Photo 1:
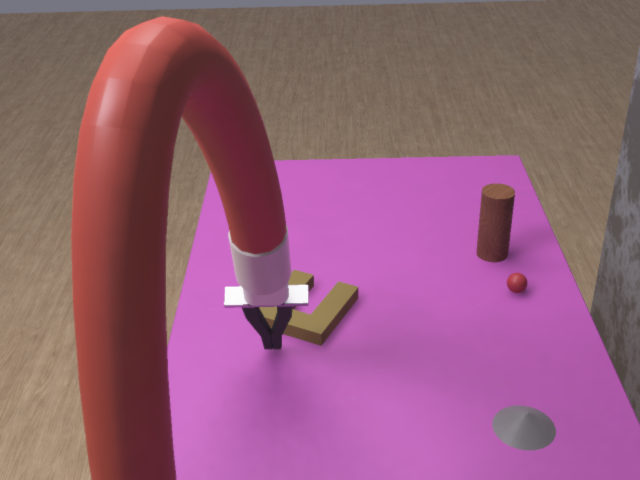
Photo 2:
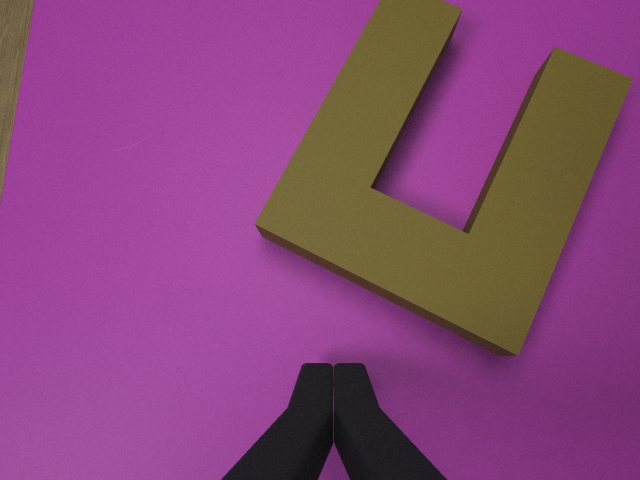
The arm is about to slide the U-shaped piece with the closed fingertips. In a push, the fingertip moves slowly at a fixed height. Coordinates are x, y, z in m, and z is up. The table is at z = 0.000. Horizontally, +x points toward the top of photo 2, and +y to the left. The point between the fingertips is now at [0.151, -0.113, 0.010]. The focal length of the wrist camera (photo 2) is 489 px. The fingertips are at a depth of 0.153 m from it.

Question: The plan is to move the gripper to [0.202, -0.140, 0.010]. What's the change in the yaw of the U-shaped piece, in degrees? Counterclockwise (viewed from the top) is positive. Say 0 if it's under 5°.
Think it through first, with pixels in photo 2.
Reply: The push goes from [333, 381] to [411, 221].
In photo 2, it goes mostly up.
The center of mass is at [436, 172].
The push's line passes through the center of mass.
Pushing up, through the center of mass, slides it with almost no turn.
Answer: 0

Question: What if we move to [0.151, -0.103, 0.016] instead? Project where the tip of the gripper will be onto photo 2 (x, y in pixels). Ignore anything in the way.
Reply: [297, 382]

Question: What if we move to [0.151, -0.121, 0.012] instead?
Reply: [357, 381]

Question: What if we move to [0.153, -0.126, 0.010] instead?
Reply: [374, 372]
